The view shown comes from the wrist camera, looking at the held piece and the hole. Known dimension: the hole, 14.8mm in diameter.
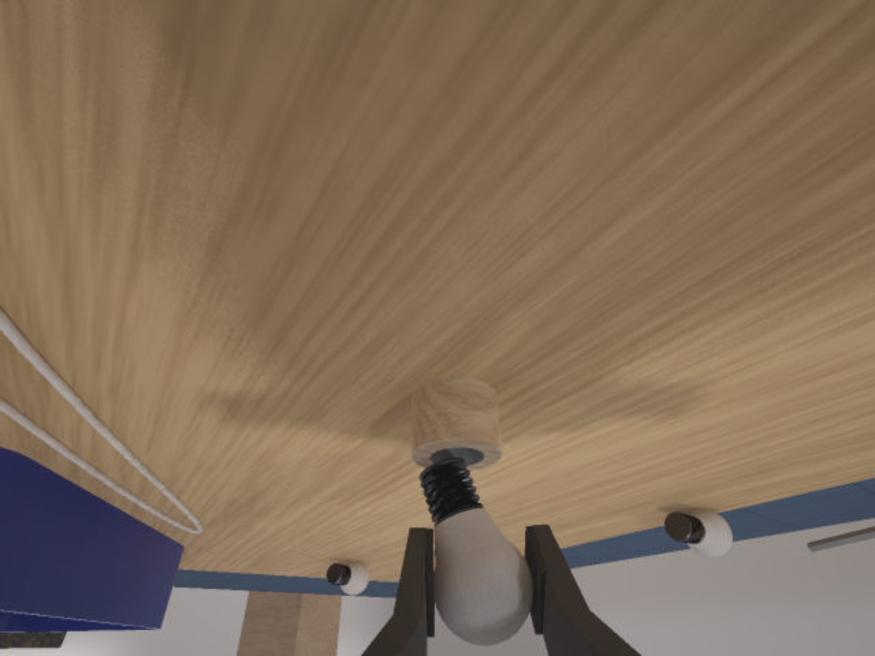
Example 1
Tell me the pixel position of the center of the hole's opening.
[457, 457]
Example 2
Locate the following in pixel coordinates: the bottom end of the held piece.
[442, 469]
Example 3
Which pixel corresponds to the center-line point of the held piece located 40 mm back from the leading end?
[501, 640]
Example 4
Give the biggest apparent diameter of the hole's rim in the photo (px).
55 px
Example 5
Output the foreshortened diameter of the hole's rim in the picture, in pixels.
19 px
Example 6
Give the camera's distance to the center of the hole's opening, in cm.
12.3 cm
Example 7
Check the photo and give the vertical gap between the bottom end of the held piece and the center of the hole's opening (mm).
2.0 mm
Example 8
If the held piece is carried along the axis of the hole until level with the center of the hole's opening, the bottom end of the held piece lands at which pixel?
[441, 461]
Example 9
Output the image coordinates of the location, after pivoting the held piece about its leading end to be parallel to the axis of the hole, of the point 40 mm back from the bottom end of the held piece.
[447, 652]
